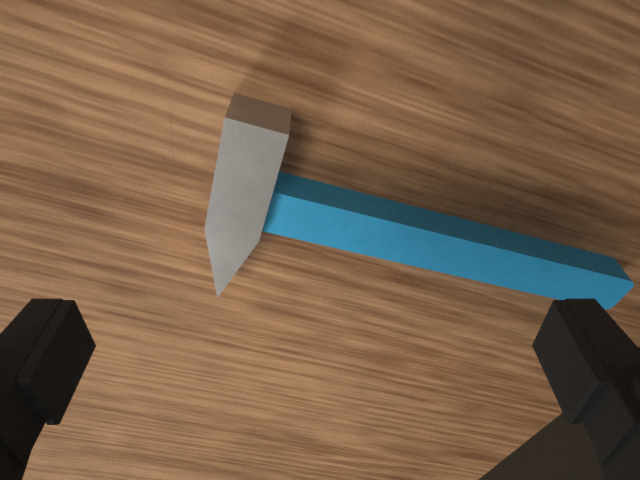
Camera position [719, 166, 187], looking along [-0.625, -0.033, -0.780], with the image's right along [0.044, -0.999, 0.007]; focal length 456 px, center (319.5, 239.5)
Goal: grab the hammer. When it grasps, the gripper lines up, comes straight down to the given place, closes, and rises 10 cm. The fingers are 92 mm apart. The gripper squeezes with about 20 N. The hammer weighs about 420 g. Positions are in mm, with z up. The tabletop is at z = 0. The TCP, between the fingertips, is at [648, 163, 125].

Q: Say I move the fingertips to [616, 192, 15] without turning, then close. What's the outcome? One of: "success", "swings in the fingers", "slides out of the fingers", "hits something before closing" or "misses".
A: success

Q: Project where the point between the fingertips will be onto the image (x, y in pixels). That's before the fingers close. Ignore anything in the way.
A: [246, 173]
